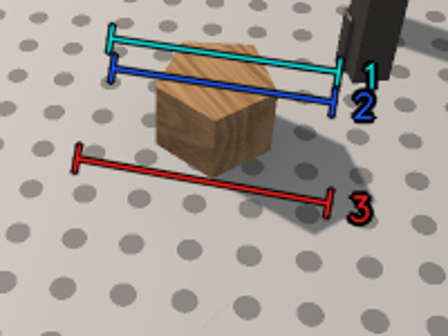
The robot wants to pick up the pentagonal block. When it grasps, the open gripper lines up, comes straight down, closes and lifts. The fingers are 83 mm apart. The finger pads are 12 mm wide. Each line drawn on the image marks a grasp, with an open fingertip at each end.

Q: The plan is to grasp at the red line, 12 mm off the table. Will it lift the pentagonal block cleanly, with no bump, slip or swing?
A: No.
